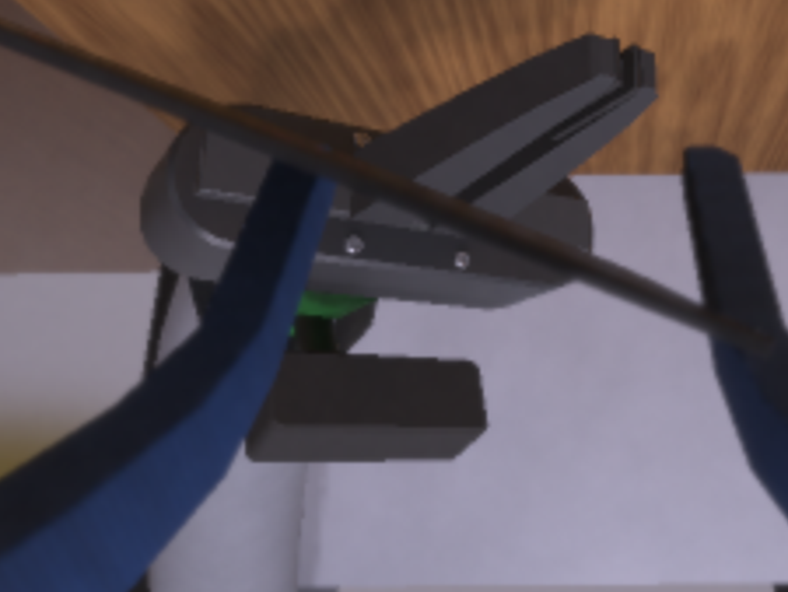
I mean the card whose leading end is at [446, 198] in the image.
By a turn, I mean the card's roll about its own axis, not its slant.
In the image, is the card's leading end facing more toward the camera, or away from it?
Away
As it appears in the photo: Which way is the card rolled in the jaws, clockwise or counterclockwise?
Clockwise
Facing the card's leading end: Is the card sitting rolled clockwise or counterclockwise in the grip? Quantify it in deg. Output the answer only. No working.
22° counterclockwise
